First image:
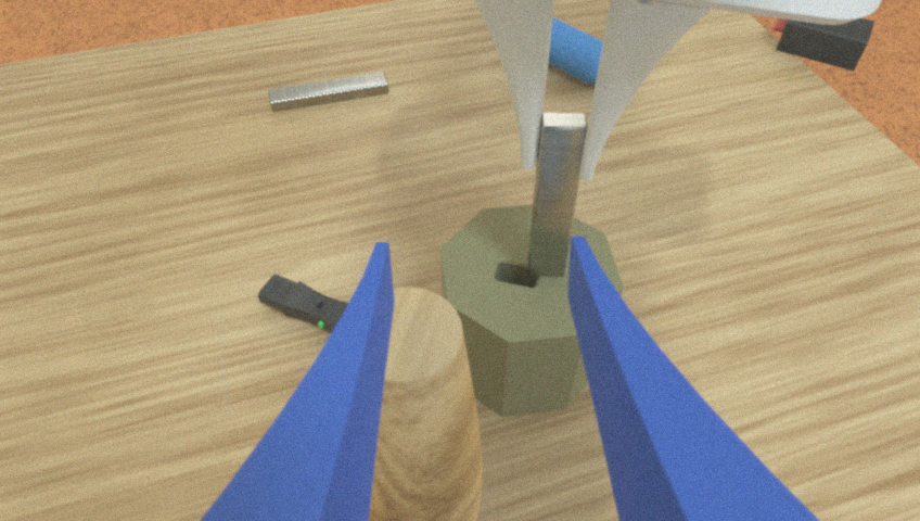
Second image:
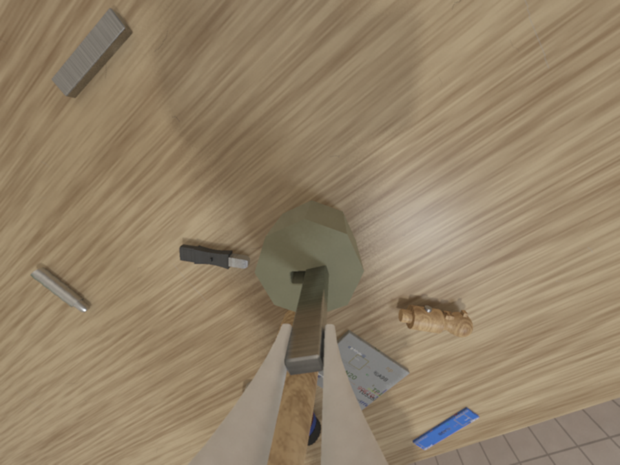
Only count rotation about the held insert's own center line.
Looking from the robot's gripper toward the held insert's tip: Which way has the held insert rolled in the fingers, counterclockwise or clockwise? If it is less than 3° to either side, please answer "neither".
Counterclockwise
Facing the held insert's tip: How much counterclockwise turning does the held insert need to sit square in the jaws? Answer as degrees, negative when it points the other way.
13
